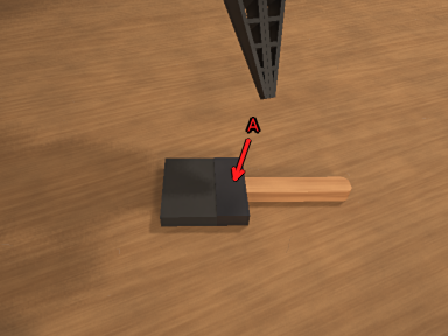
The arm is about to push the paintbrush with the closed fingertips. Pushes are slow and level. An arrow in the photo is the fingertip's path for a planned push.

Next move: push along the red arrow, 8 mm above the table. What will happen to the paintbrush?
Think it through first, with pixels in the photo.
The push goes from (248, 140) to (235, 178).
In the photo, it goes mostly down.
The center of mass is at (233, 189).
The push's line passes through the center of mass.
Pushing down, through the center of mass, slides it with almost no turn.
Answer: It slides along with almost no turn.
